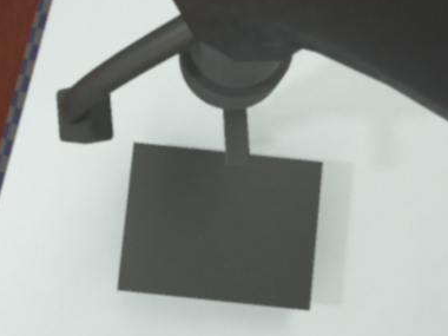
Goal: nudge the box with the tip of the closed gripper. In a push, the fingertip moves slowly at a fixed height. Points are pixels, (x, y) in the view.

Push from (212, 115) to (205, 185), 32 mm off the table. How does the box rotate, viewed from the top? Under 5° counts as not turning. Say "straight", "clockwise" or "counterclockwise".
counterclockwise
